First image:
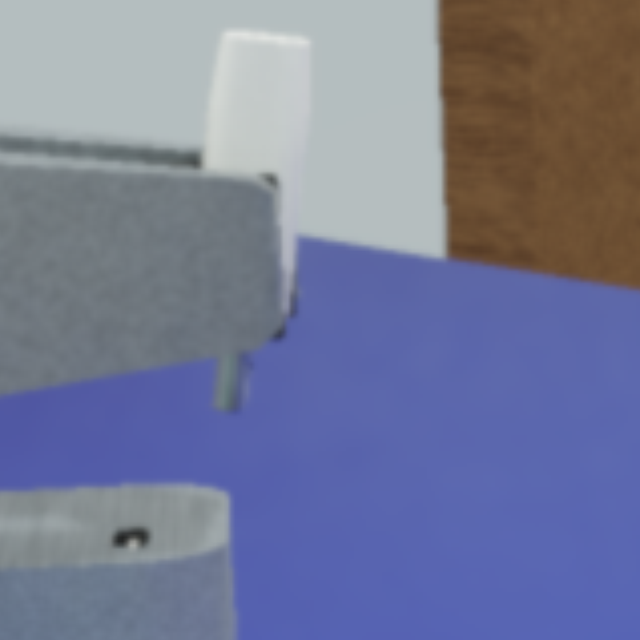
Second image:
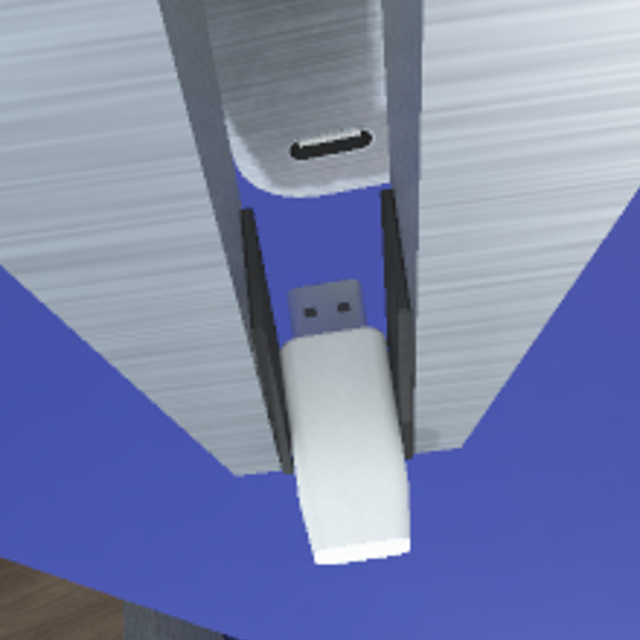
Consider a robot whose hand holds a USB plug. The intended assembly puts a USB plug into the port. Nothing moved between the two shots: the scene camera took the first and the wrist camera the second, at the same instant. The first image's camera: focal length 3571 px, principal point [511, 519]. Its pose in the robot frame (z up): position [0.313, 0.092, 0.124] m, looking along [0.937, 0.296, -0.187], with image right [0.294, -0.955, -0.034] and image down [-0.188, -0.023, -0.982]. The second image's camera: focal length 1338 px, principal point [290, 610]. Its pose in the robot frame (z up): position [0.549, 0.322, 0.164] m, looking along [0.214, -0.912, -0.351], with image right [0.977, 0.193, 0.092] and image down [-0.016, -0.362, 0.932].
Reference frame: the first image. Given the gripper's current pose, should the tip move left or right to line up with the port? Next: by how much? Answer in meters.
left, 0.0087 m

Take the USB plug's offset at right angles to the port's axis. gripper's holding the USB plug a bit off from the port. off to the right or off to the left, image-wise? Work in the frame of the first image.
to the right

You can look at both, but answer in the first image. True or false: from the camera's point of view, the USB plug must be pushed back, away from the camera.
True

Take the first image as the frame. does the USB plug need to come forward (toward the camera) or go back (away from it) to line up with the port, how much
back, 3.5 mm

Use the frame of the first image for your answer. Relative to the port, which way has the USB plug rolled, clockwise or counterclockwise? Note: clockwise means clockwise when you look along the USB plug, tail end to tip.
clockwise

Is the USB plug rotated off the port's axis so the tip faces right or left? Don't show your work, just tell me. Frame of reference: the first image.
left

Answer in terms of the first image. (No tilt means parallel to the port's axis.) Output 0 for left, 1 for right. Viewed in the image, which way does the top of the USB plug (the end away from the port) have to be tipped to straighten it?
0

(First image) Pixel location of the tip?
[230, 405]

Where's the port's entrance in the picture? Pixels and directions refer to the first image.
[131, 538]

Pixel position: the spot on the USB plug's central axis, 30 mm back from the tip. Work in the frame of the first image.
[266, 42]

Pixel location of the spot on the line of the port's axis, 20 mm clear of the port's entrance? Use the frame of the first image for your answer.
[118, 302]

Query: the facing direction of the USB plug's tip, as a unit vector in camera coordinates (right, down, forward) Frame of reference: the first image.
[-0.11, 0.98, 0.16]

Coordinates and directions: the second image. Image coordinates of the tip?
[323, 287]

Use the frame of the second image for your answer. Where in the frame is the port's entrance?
[330, 144]

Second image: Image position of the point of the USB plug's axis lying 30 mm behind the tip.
[361, 548]

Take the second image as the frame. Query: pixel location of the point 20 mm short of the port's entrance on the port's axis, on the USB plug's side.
[350, 304]

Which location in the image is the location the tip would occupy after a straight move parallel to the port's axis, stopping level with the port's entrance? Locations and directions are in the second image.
[313, 201]

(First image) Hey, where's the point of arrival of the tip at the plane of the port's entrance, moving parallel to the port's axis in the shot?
[236, 541]
